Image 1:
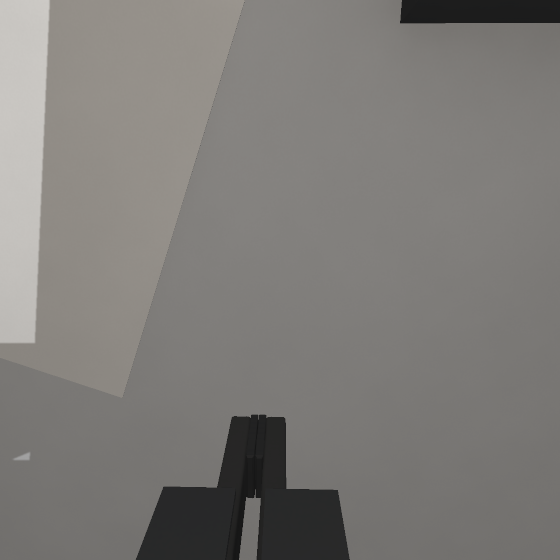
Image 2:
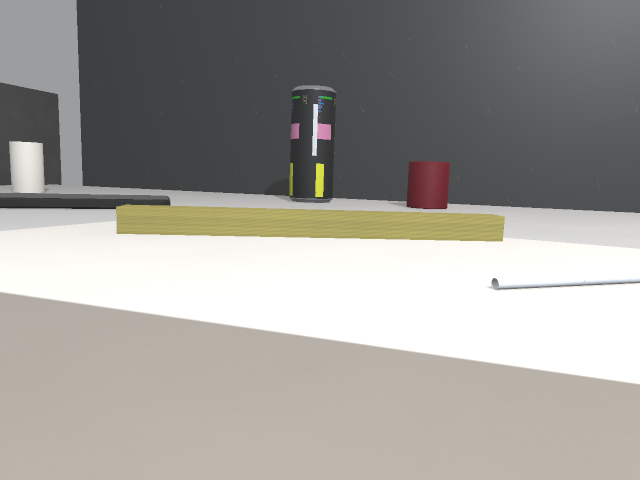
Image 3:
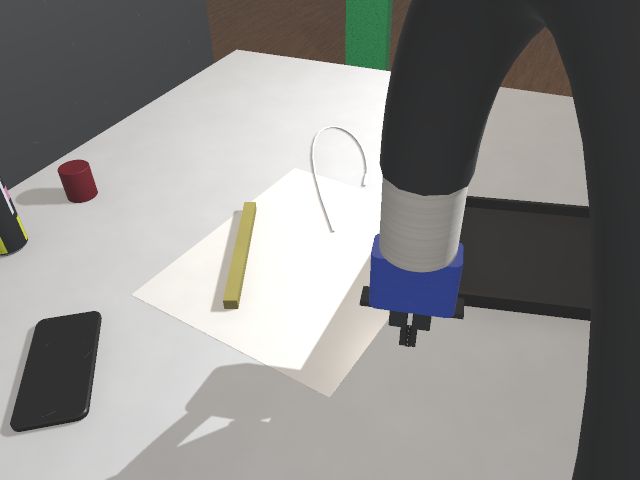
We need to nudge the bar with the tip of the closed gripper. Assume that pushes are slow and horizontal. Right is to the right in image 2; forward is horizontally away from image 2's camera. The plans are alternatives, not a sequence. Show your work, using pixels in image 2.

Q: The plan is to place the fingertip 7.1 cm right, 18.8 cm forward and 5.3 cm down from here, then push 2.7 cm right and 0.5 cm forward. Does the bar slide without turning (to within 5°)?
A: Center of mass: [316, 223]
Path: [71, 214] to [129, 215]
The line of the push goes through the center of mass.
That leaves almost no lever to turn it.
Answer: Yes

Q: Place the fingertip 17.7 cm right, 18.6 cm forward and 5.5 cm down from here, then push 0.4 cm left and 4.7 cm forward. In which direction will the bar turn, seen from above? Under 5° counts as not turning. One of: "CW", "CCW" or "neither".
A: Center of mass: [316, 223]
Path: [284, 225] to [282, 216]
Looking along the push, its line passes 1.8 cm left of the center of mass.
Pushing on the left turns it clockwise.
Answer: CW

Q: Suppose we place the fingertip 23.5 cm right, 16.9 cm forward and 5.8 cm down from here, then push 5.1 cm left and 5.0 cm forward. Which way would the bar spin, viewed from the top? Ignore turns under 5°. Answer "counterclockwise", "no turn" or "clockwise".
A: Center of mass: [316, 223]
Path: [406, 240] to [300, 225]
Looking along the push, its line passes 0.1 cm left of the center of mass.
That leaves almost no lever to turn it.
Answer: no turn

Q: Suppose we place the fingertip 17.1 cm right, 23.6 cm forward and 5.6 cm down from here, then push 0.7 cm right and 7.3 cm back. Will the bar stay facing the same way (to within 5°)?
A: Center of mass: [316, 223]
Path: [280, 219] to [281, 234]
Looking along the push, its line passes 2.0 cm right of the center of mass.
Pushing on the right turns it counterclockwise.
Answer: No

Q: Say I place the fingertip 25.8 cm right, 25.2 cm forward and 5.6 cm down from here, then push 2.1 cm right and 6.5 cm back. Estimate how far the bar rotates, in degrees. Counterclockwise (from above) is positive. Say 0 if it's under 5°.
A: Center of mass: [316, 223]
Path: [419, 220] to [488, 234]
Looking along the push, its line passes 7.5 cm left of the center of mass.
Pushing on the left turns it clockwise.
Answer: -21
